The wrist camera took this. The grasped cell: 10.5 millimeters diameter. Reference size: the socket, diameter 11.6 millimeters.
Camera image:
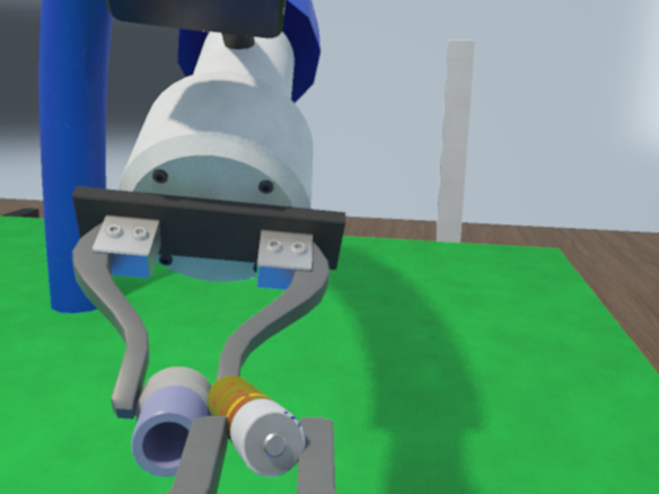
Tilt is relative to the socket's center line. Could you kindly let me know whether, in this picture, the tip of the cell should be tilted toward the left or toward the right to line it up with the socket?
The tip should be tilted toward the right.
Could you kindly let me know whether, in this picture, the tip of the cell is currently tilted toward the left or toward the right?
The tip is tilted toward the left.
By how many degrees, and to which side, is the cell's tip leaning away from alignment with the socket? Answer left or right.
8 degrees, left
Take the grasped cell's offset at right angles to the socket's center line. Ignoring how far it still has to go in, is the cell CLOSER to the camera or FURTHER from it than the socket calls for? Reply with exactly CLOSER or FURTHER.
CLOSER
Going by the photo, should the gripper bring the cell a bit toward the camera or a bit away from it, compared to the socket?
A bit away from the camera, 13.6 mm.
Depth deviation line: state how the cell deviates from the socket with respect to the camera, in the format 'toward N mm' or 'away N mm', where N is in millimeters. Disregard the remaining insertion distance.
toward 13.6 mm
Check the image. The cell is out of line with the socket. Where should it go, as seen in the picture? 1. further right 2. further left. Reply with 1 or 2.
2
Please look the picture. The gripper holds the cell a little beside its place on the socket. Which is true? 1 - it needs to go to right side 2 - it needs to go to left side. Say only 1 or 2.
2
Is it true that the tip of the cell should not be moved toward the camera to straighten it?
No
